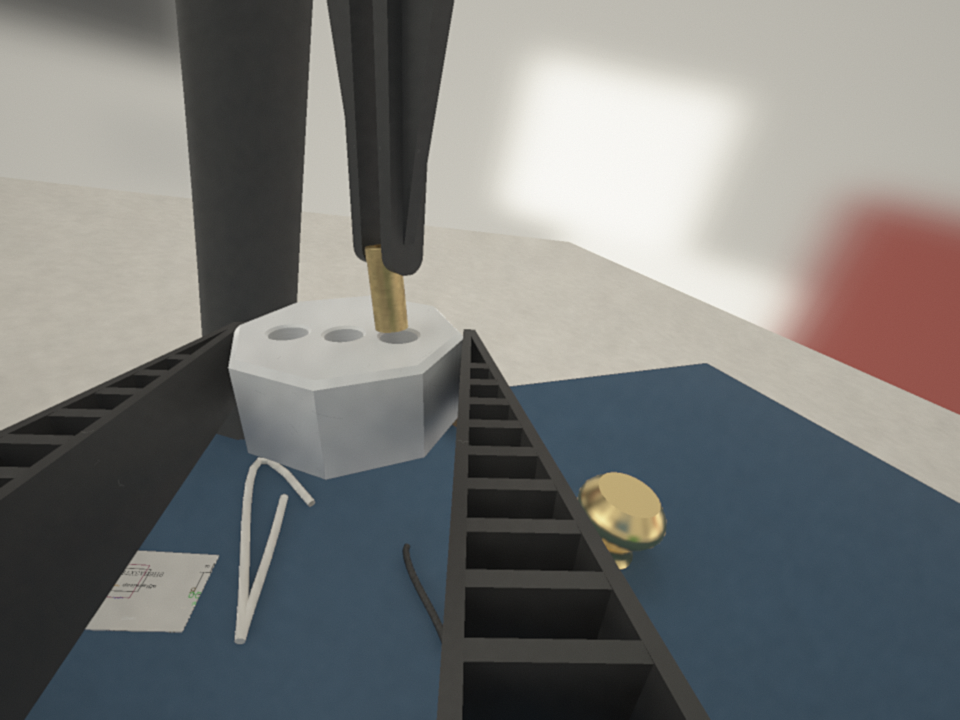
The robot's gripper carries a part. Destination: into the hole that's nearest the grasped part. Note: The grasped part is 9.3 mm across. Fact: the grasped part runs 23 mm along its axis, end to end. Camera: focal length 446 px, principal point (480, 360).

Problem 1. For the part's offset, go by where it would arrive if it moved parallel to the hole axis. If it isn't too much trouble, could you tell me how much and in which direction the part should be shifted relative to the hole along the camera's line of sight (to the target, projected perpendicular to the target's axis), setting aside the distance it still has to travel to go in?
1.2 mm away from the camera
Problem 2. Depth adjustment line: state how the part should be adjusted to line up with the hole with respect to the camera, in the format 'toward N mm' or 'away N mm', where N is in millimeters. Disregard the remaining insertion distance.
away 1.2 mm
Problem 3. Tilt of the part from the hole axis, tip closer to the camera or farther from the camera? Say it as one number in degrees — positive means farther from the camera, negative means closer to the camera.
-4.6
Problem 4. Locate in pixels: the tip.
(391, 327)
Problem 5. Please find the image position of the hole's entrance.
(398, 335)
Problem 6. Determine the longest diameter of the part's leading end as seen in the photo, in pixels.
33 px
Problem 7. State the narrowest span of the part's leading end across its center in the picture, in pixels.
10 px
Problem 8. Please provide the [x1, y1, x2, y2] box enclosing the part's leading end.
[375, 322, 408, 332]
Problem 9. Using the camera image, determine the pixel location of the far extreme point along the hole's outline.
(398, 328)
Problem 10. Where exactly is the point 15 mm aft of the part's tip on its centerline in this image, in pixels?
(385, 274)
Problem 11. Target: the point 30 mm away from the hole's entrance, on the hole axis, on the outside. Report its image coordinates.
(394, 228)
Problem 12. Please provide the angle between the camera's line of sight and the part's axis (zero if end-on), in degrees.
73.0°
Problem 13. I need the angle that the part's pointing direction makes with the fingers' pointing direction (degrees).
6.5°
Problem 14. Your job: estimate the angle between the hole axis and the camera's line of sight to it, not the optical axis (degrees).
67.3°
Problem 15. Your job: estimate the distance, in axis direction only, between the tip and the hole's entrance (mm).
2.9 mm
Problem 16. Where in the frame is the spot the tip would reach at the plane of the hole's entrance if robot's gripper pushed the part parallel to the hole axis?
(392, 337)
